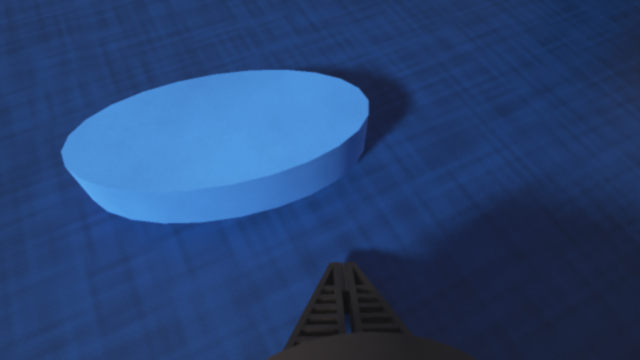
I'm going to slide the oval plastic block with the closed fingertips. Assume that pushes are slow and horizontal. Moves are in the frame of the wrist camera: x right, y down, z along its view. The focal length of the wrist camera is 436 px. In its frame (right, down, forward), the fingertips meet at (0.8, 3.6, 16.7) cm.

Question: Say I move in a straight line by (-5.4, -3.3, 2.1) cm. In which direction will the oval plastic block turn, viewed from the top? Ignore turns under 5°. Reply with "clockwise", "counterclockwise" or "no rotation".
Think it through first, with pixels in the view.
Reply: The push goes from (342, 273) to (215, 186).
In the view, it goes mostly left.
The center of mass is at (226, 143). Projected to the push's height, it's at (229, 153).
The push's line passes below the center of mass.
Pushing left, below the center of mass, turns it clockwise.
Answer: clockwise
